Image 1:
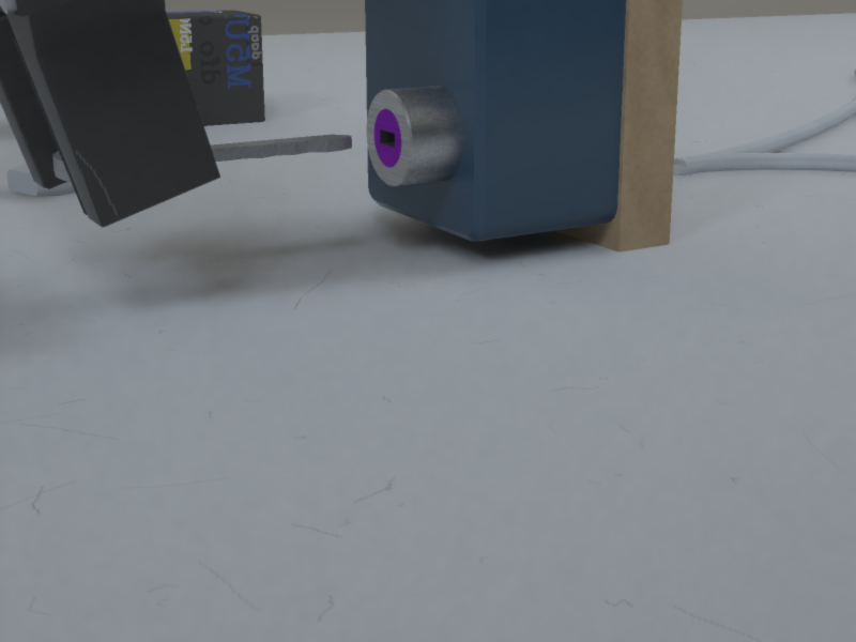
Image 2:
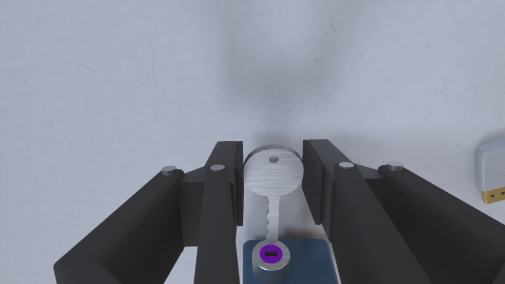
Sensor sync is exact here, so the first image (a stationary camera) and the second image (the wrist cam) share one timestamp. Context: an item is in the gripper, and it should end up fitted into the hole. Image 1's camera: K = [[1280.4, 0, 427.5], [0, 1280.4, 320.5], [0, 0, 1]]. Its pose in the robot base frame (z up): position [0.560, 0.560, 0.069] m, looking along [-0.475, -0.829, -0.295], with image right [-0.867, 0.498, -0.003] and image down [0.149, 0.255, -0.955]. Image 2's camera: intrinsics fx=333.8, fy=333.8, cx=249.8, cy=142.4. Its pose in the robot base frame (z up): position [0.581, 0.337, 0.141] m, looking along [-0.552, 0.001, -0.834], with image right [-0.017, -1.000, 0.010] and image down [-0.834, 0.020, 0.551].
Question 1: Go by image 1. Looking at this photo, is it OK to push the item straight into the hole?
Yes. It's lined up and straight, so guide it straight in.
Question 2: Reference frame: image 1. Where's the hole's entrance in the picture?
(387, 138)
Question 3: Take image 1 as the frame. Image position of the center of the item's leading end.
(349, 141)
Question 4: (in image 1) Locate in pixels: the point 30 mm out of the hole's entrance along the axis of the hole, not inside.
(252, 150)
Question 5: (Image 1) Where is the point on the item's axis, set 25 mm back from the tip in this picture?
(234, 152)
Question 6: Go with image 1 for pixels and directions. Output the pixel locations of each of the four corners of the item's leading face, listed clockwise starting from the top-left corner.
(347, 134), (351, 135), (351, 148), (347, 146)
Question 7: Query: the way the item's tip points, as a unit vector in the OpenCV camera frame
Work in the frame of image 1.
[0.87, -0.15, 0.47]
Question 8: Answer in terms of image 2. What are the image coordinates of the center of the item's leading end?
(271, 242)
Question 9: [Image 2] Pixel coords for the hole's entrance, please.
(271, 253)
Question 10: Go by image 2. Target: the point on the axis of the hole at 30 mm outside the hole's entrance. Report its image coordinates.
(272, 212)
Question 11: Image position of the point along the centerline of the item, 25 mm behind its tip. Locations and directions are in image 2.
(272, 207)
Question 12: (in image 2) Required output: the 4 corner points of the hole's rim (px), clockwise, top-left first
(264, 251), (277, 251), (277, 256), (264, 256)
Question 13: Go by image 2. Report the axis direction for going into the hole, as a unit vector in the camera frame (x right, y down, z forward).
[0.02, 0.83, 0.55]
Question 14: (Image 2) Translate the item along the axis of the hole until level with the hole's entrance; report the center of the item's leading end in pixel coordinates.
(271, 253)
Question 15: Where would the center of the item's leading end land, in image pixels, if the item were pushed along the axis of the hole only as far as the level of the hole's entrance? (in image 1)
(387, 137)
